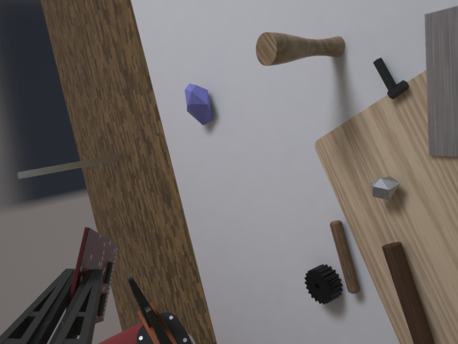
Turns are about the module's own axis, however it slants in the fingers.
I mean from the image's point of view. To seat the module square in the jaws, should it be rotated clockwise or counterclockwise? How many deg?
6 degrees counterclockwise
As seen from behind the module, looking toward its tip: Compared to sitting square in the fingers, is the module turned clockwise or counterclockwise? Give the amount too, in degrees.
6 degrees clockwise
